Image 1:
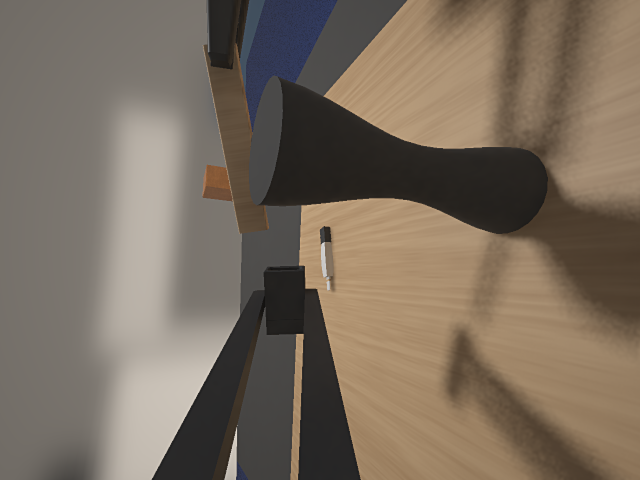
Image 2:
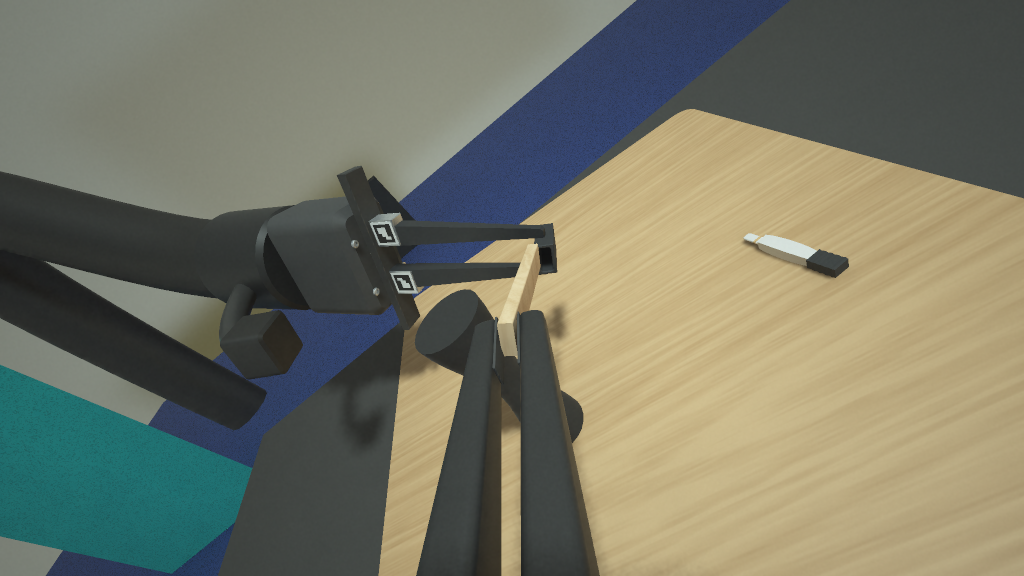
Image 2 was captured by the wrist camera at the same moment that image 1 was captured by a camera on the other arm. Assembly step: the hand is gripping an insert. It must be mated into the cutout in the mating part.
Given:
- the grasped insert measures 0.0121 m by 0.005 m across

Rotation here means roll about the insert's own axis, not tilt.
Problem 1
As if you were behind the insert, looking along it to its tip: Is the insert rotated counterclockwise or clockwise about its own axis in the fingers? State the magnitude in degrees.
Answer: Clockwise, 9°
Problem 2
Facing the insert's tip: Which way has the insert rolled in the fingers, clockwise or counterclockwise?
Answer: Counterclockwise
